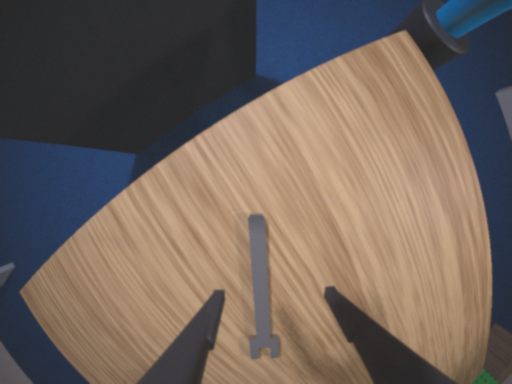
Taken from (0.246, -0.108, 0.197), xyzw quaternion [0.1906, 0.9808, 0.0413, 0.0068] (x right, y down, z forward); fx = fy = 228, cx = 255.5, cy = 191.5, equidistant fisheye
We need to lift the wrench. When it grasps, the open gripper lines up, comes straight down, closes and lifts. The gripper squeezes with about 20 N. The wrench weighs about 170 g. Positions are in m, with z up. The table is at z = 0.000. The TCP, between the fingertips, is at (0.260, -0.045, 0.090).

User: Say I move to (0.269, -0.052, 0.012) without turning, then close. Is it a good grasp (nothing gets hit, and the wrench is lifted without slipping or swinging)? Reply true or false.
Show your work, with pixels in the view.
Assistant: Open fingertips: (223, 244) and (285, 244)
Their height above the table: 0.012 m
Way in: clear.
Between the pads: nothing. They close 0.003 m short of it.
Answer: false
